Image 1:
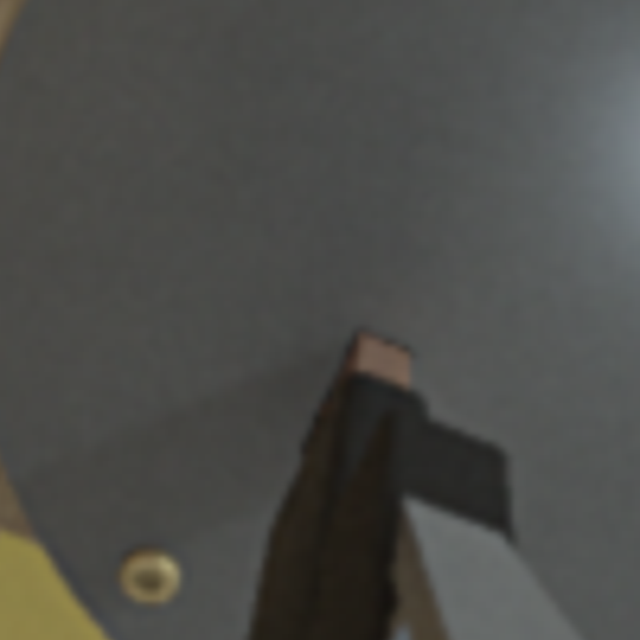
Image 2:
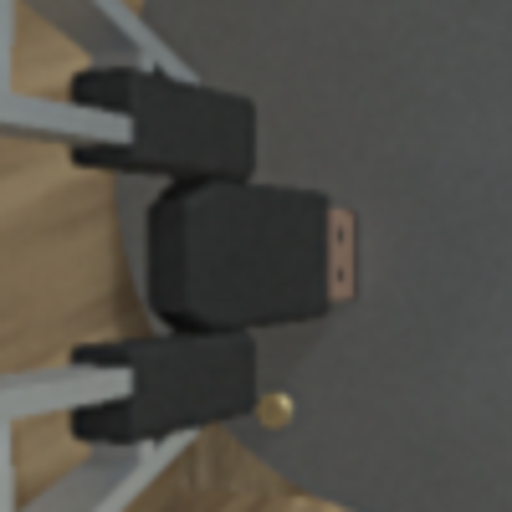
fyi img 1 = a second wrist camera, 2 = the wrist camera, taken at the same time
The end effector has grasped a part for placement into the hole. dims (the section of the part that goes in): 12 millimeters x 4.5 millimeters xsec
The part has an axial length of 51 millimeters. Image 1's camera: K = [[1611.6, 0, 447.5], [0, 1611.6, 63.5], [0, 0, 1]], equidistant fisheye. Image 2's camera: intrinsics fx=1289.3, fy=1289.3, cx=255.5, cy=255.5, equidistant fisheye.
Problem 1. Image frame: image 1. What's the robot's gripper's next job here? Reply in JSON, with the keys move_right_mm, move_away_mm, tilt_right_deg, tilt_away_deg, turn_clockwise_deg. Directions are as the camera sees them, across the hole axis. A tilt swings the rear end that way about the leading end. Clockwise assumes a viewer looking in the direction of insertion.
{"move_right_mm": -0.1, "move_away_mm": 0.0, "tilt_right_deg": 0, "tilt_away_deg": 0, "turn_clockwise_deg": 0}
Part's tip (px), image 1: [356, 404]
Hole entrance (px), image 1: [355, 403]
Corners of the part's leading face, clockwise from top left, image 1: [360, 330], [412, 352], [352, 474], [301, 454]
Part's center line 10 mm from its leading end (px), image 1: [349, 460]
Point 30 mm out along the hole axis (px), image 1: [330, 597]
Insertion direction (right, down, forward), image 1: [0.00, -0.21, 0.98]
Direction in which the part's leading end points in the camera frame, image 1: [0.00, -0.22, 0.98]
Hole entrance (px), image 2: [339, 255]
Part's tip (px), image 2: [339, 254]
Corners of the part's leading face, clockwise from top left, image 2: [324, 212], [354, 211], [354, 298], [324, 297]
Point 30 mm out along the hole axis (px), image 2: [250, 255]
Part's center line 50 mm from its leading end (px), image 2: [171, 256]
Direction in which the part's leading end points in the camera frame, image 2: [0.41, 0.00, 0.91]
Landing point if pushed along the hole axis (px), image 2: [339, 254]
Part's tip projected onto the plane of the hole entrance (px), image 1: [356, 403]
